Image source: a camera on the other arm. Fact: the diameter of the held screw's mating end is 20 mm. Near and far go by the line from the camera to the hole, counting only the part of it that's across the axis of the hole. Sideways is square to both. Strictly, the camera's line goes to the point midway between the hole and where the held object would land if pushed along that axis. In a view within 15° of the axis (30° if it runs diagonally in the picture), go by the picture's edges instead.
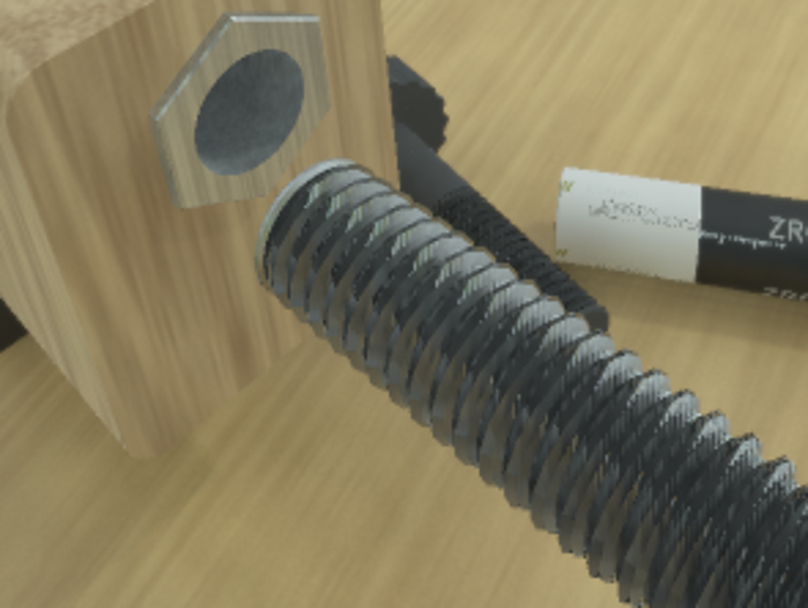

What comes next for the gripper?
Shift the held screw 7.1 mm up in the image and 5.4 mm farther from the camera. Then guide it straight in.
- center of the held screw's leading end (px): (310, 223)
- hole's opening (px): (251, 113)
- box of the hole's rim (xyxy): [194, 49, 304, 175]
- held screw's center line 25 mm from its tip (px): (460, 339)
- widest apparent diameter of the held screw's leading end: 145 px
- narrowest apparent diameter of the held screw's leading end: 82 px
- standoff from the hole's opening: 23.5 mm
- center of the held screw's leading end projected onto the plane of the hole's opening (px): (201, 138)
